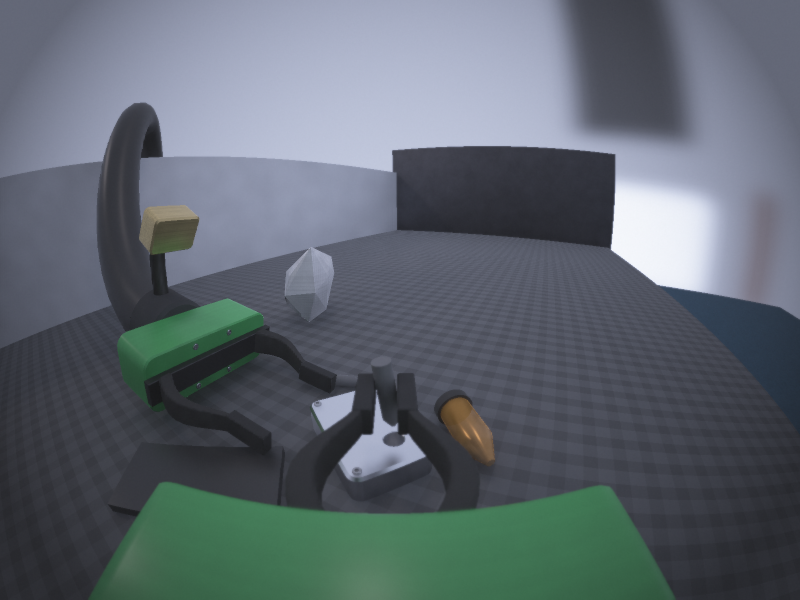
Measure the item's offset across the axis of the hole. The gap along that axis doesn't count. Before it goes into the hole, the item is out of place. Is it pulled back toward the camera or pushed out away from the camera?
Pulled back
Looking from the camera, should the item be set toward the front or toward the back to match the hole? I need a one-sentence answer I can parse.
It should be set toward the back.
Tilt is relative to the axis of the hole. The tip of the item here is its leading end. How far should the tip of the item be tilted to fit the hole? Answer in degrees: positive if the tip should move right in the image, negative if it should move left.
-8°
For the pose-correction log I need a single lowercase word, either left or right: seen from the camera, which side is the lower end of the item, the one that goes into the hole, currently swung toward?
right
